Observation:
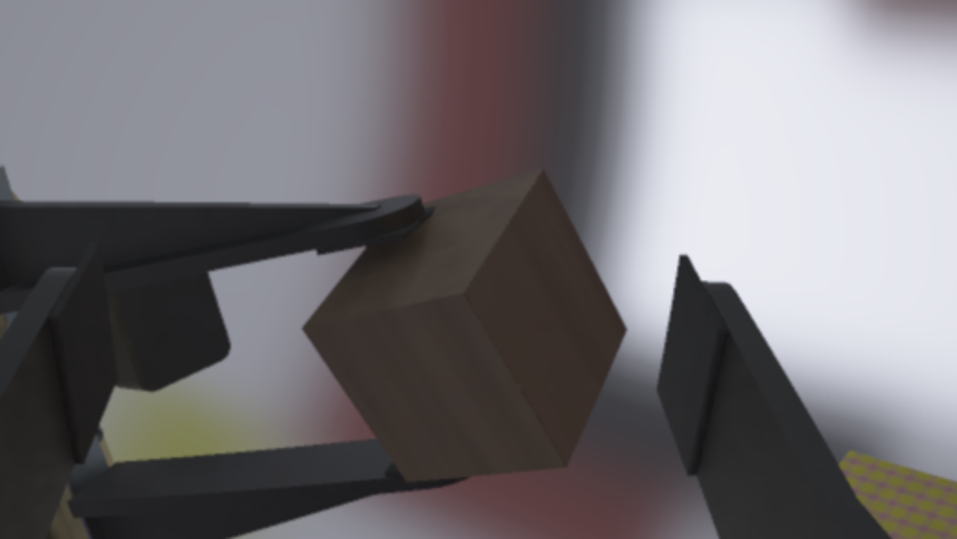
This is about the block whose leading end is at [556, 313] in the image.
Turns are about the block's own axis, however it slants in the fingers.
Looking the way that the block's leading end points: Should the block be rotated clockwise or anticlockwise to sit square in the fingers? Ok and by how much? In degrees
Anticlockwise, 16°

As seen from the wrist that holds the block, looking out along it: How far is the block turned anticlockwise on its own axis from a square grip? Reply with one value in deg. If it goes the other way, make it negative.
-16
